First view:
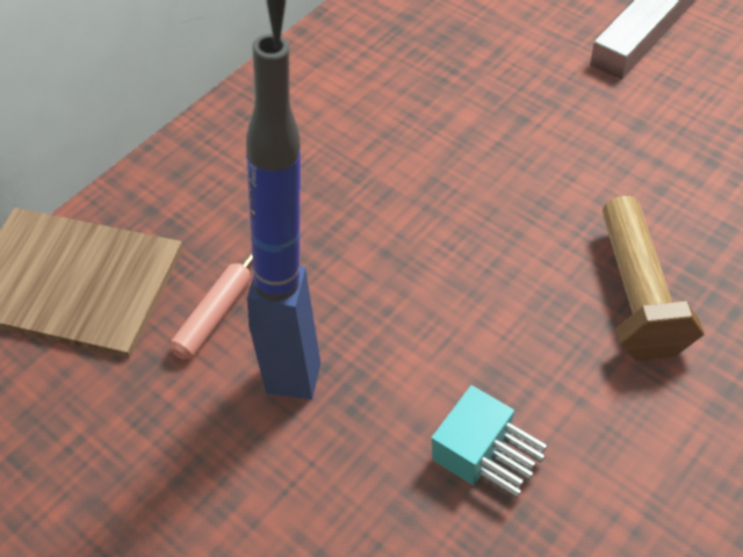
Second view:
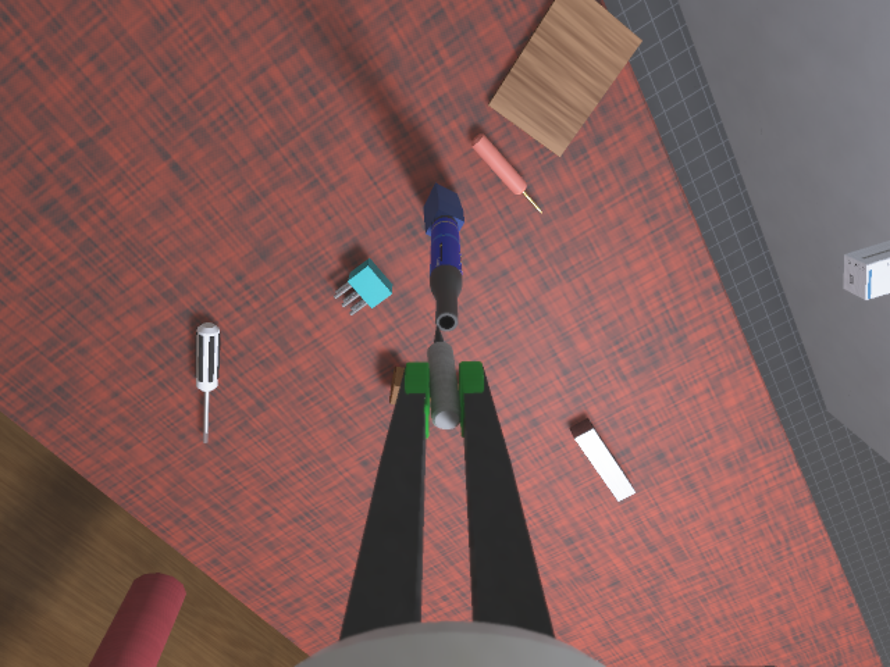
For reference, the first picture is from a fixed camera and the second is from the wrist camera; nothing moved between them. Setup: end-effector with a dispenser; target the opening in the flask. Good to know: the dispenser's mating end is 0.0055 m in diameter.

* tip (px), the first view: (277, 47)
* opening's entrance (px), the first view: (270, 45)
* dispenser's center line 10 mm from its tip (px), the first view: (276, 13)
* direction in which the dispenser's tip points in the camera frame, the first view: [-0.06, 0.62, 0.78]
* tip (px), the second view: (437, 326)
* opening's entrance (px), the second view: (446, 322)
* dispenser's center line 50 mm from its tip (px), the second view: (446, 410)
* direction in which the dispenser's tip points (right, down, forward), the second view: [-0.07, -0.54, 0.84]
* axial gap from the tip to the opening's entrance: 2.3 mm
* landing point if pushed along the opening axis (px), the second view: (437, 323)
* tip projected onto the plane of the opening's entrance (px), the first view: (277, 55)

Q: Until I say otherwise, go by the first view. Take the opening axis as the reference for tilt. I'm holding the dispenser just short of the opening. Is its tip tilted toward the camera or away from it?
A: Toward the camera.

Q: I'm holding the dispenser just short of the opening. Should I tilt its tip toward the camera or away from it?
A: Away from the camera.

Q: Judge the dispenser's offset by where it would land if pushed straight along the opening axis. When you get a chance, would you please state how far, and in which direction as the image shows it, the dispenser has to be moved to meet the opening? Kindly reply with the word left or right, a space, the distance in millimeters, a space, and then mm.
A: left 1.5 mm

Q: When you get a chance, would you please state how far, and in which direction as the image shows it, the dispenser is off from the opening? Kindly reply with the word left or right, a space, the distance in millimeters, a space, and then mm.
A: right 1.5 mm

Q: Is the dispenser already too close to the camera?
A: Yes

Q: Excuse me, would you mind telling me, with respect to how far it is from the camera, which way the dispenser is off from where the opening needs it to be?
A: Too near the camera

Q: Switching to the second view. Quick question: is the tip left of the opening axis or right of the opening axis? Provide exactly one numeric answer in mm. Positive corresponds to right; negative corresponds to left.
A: -3.7

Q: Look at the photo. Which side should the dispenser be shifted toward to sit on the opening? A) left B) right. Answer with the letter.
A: B
